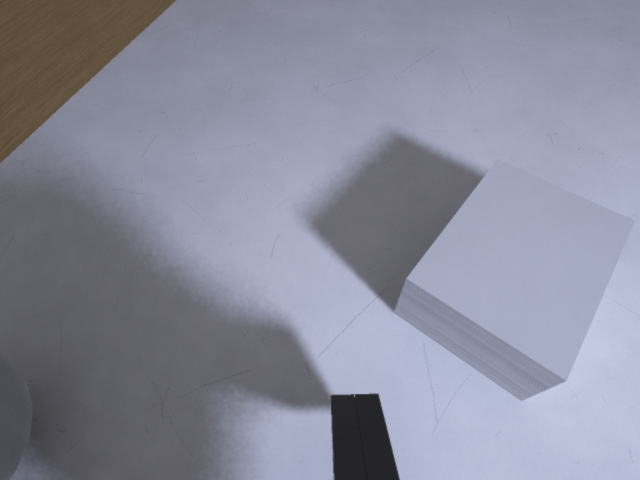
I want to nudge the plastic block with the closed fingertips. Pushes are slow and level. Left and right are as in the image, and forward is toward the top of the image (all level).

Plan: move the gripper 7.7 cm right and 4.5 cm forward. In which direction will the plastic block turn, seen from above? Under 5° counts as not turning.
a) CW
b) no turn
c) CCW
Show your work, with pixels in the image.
The push goes from [354, 418] to [523, 304].
In the image, it goes mostly right.
The center of mass is at [508, 269].
The push's line passes below the center of mass.
Pushing right, below the center of mass, turns it counterclockwise.
Answer: c

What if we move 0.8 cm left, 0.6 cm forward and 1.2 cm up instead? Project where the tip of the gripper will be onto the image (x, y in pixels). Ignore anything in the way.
[334, 394]

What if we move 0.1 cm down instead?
[354, 418]
